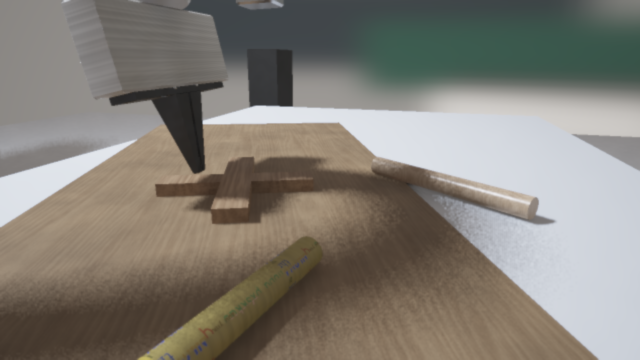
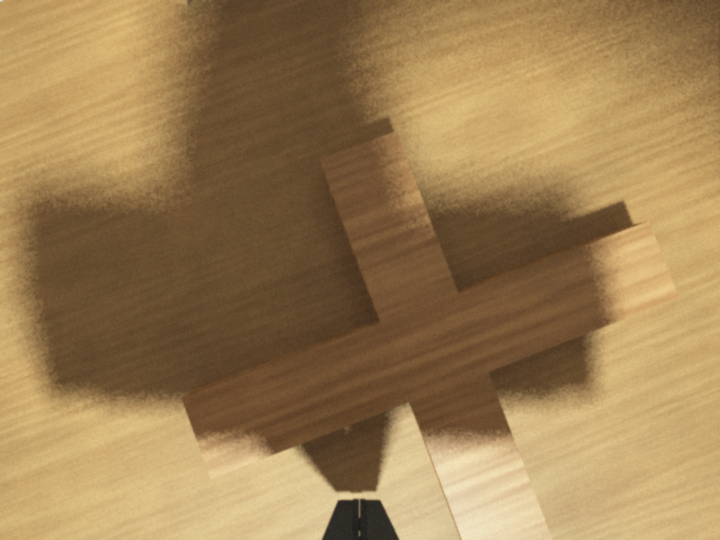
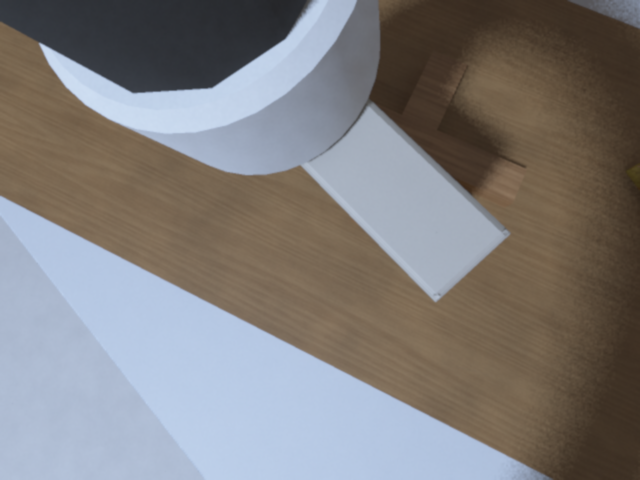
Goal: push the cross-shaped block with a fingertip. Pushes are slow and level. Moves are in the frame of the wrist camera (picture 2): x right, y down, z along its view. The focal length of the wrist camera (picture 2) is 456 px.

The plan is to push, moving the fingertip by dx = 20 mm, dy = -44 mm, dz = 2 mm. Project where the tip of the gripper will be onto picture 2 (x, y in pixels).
(427, 353)

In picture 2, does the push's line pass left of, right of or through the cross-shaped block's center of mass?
Through it

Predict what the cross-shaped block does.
It slides along with almost no turn.
